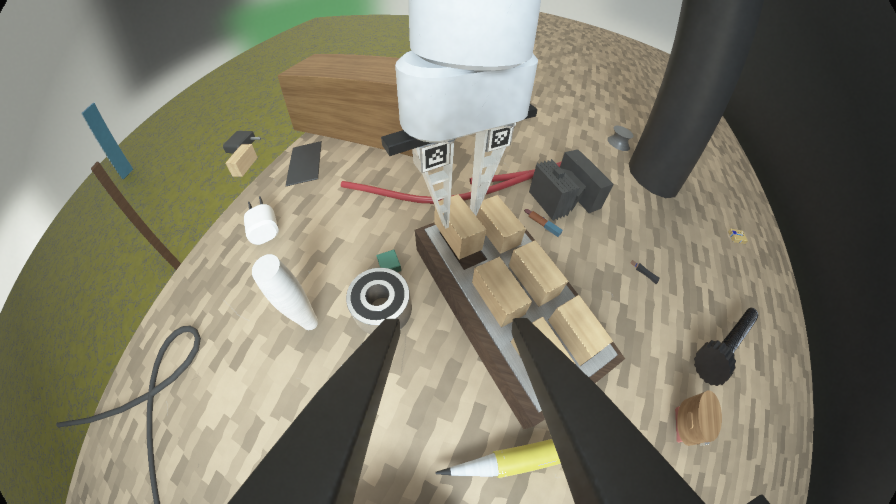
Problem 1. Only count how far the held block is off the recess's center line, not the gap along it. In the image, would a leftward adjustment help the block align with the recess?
No
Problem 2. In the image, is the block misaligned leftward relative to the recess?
Yes
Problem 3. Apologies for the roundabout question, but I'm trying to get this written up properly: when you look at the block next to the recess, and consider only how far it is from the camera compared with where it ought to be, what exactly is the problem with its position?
It's too far from the camera
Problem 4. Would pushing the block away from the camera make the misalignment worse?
Yes
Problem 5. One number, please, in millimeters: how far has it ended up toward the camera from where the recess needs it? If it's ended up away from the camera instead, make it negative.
-4.7 mm
